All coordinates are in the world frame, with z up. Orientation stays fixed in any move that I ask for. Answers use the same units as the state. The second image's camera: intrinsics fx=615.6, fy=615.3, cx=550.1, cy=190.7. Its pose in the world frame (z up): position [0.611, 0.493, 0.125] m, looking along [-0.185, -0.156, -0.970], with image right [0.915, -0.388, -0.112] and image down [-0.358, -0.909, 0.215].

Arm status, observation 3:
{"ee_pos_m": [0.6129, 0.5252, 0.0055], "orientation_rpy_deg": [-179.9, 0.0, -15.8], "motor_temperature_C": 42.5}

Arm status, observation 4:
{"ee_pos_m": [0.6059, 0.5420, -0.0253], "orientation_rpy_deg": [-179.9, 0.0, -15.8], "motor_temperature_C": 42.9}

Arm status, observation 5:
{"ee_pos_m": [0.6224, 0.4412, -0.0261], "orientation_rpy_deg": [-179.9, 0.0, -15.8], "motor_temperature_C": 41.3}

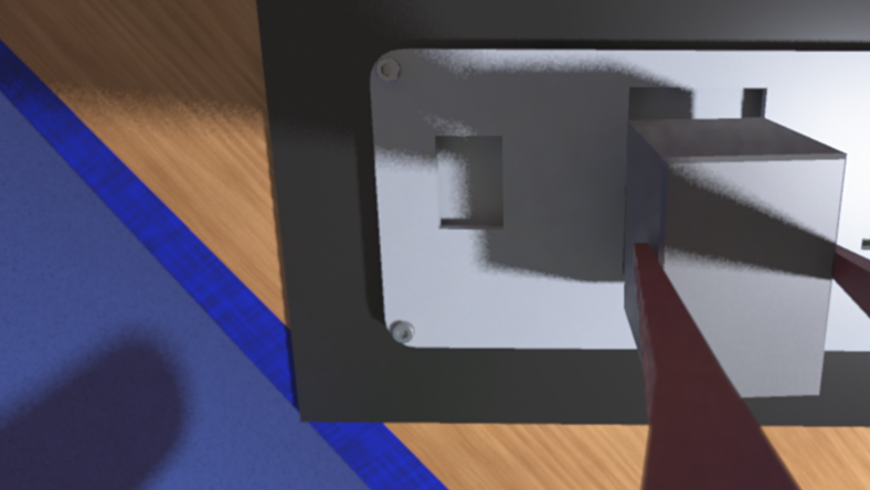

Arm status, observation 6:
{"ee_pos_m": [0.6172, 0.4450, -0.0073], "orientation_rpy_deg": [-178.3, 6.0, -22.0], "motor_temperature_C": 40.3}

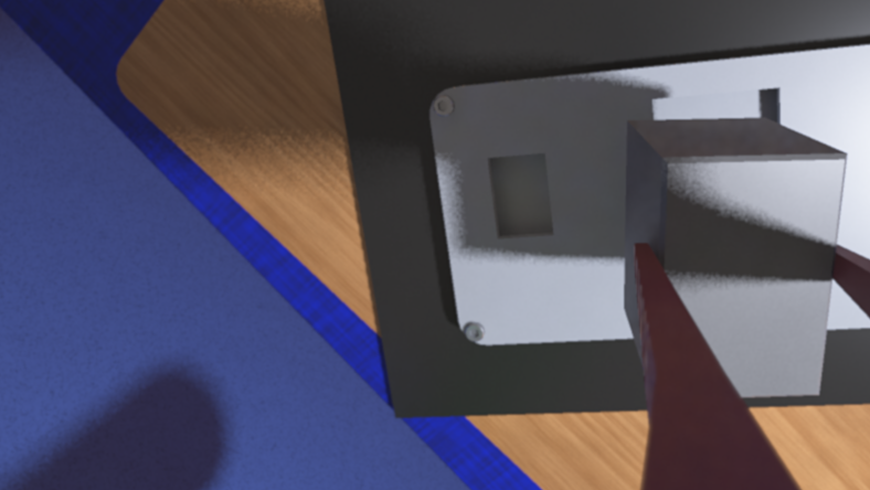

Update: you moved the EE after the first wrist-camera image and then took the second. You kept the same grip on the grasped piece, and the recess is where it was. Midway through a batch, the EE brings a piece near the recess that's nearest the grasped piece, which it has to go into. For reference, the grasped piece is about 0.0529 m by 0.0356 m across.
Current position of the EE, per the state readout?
[0.6172, 0.4450, -0.0073]
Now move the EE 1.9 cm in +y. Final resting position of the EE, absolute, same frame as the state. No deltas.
[0.6172, 0.4640, -0.0073]
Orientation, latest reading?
[-178.3, 6.0, -22.0]
